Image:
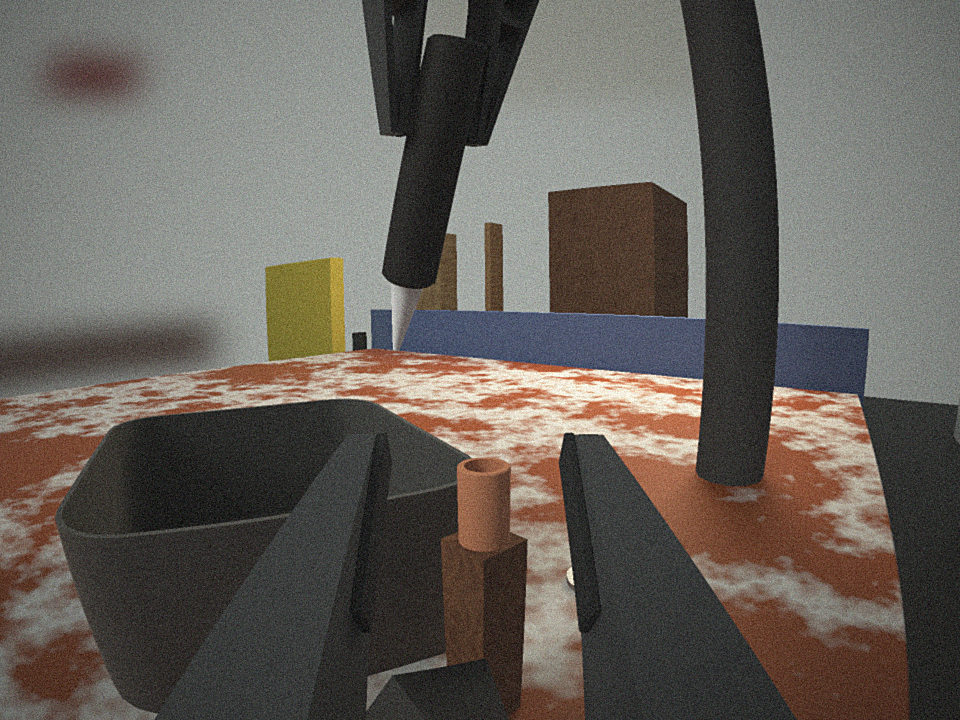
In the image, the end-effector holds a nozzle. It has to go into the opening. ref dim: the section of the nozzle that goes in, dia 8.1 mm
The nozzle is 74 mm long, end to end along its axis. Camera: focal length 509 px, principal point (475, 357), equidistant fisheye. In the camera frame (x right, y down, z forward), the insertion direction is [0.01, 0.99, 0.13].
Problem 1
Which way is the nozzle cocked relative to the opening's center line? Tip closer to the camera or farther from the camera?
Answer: Farther
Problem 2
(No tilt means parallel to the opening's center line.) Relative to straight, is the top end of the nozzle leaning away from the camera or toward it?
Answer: It leans 22 degrees toward the camera.
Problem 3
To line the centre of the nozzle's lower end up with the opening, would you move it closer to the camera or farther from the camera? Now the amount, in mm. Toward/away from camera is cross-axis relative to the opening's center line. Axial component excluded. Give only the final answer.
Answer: Farther, 11.8 mm
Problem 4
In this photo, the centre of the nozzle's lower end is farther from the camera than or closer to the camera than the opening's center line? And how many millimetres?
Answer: Closer, 11.8 mm
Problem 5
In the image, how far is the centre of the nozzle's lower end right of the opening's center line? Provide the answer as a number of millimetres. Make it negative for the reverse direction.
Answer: -22.7
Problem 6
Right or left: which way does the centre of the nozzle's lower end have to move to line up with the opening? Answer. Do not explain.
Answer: Right
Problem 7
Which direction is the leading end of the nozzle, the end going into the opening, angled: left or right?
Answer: left
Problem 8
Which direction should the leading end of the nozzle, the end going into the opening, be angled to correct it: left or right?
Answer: right
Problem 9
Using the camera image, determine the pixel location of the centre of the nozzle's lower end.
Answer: (396, 349)
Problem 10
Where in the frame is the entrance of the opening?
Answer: (483, 465)
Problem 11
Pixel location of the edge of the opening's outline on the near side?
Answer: (485, 472)
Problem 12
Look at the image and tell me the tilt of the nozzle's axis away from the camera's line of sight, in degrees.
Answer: 62 degrees
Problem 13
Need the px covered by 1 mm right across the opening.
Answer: 3.5
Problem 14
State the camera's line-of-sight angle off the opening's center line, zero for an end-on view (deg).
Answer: 70 degrees
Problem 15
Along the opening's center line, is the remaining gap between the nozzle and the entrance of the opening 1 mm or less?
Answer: No
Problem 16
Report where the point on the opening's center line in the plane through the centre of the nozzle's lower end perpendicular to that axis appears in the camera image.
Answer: (483, 343)
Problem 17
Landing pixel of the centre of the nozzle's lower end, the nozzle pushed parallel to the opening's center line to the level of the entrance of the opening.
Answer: (401, 482)
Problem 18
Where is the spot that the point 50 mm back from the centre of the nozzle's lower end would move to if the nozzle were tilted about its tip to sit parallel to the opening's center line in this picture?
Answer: (394, 151)
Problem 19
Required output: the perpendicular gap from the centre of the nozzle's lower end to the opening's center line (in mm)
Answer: 25.6 mm
